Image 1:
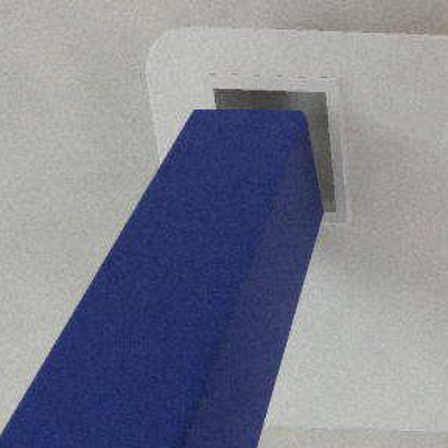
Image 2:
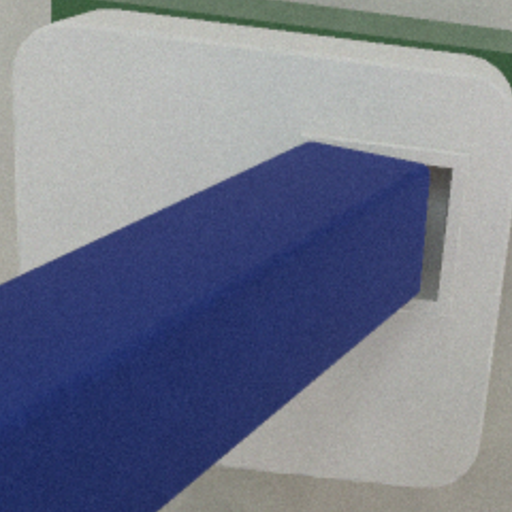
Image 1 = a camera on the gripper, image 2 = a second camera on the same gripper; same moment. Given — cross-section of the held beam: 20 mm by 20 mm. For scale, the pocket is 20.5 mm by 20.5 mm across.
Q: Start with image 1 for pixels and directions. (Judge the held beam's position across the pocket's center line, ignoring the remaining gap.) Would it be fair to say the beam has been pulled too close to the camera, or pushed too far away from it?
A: pushed
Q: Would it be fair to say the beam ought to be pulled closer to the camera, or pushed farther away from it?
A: pulled
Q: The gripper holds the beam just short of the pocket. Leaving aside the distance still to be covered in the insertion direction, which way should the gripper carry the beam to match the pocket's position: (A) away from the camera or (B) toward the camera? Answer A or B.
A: B
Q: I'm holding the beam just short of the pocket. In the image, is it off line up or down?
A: down
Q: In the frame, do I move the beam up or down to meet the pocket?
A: up
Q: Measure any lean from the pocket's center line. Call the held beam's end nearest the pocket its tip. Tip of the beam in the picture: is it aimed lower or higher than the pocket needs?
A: higher
